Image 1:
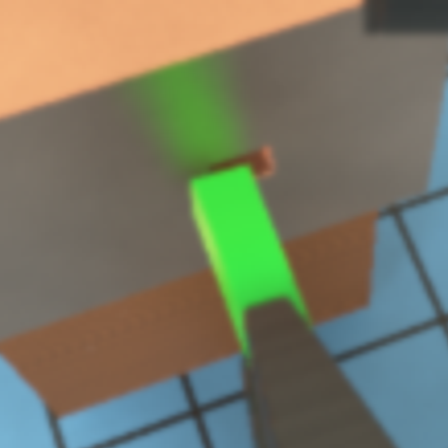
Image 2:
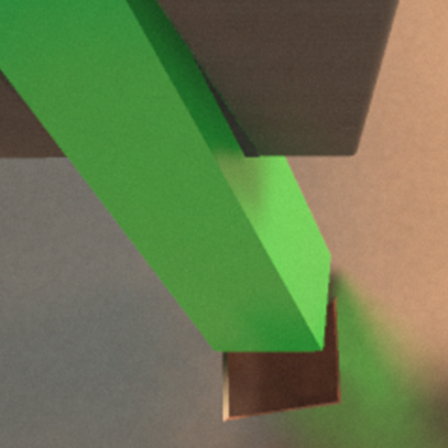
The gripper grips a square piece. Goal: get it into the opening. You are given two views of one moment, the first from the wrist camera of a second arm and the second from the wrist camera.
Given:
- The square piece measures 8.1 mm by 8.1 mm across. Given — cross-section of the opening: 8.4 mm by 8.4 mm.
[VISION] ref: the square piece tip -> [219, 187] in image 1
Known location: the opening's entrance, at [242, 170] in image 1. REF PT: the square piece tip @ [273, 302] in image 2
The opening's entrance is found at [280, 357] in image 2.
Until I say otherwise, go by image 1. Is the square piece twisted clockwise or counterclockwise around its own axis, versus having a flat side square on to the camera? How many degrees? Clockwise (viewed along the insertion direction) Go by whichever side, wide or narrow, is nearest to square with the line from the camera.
Unclear from this view: probably between 32.0 degrees clockwise and 1.0 degrees counterclockwise. A closer look or another angle would help.

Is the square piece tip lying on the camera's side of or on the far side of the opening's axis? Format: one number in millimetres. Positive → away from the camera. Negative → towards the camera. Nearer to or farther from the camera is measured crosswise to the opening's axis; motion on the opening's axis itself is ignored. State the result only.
-0.4

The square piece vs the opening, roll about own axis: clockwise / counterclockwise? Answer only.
clockwise

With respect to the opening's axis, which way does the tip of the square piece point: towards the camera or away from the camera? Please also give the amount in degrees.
3.8 degrees away

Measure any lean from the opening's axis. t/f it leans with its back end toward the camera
true

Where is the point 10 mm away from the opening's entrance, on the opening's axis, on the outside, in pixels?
[265, 229]

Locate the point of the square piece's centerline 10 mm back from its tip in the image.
[242, 246]

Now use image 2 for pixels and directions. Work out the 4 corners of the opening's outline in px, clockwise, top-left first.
[226, 315], [332, 300], [336, 400], [227, 416]

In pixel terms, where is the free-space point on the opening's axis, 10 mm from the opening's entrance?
[236, 304]

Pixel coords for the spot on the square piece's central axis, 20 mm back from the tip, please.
[194, 170]

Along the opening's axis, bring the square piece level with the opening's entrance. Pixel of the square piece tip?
[280, 311]

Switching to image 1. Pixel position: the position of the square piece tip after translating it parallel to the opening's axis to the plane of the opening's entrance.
[216, 178]
